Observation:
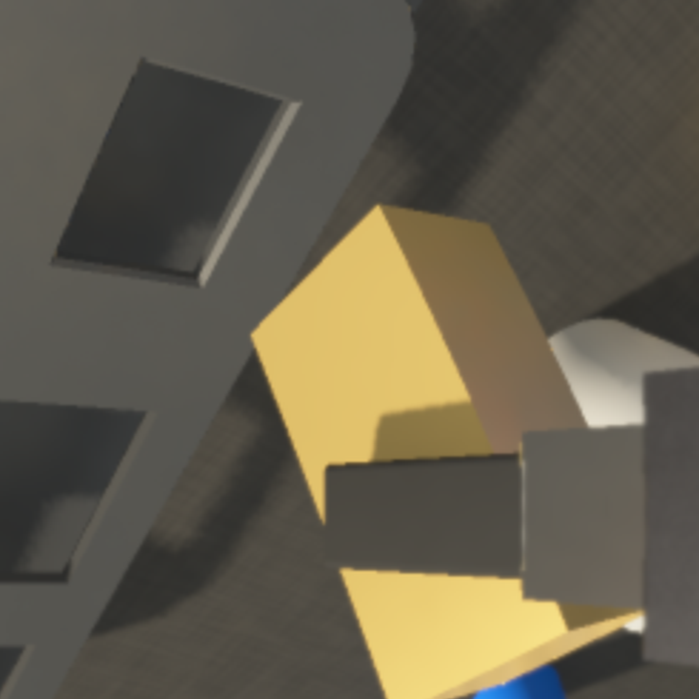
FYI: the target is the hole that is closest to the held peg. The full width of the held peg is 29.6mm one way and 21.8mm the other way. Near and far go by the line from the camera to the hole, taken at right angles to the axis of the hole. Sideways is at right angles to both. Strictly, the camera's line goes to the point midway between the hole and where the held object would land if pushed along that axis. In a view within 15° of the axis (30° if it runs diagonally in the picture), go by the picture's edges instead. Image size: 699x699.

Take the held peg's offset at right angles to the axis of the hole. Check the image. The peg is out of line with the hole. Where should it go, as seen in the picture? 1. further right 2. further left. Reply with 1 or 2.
2

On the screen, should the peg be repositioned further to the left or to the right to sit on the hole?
It should be repositioned further to the left.

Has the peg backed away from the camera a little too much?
Yes

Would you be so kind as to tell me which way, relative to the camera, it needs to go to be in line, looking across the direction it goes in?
Toward the camera

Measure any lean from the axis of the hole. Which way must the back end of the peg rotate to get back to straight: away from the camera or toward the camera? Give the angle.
Toward the camera, 14°

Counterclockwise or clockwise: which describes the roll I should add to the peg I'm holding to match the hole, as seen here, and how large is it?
Clockwise, 2°.

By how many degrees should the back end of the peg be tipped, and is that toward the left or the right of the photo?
12°, toward the right.

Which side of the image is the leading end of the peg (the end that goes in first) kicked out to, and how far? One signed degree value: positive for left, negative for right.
-12°

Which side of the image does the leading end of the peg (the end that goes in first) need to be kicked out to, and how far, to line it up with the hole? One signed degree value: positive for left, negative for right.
12°
